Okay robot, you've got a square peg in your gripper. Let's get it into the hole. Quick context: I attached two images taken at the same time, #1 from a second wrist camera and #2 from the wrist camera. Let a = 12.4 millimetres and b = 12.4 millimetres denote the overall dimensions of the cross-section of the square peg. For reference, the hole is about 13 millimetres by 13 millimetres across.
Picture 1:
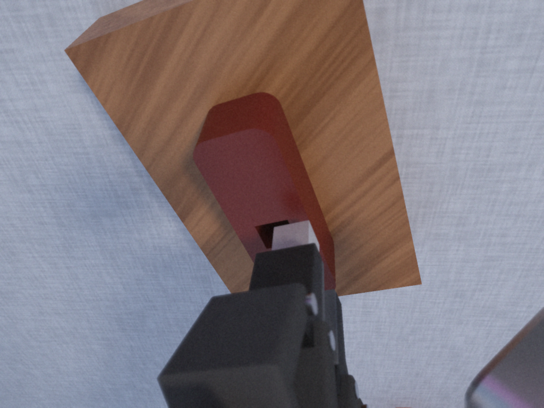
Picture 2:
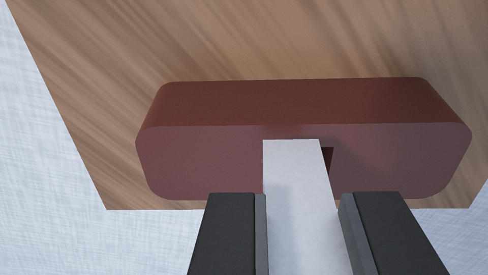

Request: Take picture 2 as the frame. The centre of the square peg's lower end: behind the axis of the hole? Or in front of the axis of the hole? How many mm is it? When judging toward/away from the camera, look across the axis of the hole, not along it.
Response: in front, 11 mm
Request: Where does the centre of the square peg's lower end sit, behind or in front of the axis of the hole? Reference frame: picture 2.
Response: in front
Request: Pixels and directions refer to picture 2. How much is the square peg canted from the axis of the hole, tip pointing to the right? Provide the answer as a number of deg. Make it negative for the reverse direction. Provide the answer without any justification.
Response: 0.0
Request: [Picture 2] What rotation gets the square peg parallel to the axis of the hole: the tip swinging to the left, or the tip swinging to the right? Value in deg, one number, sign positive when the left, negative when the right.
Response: 0.0
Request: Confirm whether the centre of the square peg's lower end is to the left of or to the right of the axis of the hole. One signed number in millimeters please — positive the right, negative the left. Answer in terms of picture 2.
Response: -4
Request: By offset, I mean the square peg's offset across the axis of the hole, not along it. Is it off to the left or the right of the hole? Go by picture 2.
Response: left
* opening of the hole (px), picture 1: (276, 234)
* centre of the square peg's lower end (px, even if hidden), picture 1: (297, 234)
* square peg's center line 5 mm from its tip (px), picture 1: (296, 244)
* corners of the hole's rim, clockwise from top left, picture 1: (254, 226), (287, 219), (298, 243), (266, 248)
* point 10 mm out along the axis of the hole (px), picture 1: (274, 254)
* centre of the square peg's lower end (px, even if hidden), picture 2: (288, 157)
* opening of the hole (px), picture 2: (306, 165)
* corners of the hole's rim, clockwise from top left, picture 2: (284, 147), (334, 146), (327, 181), (282, 181)
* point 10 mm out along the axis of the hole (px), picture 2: (312, 192)
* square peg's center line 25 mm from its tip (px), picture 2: (301, 253)
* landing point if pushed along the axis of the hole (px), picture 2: (285, 136)
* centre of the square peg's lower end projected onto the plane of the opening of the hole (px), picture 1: (297, 217)
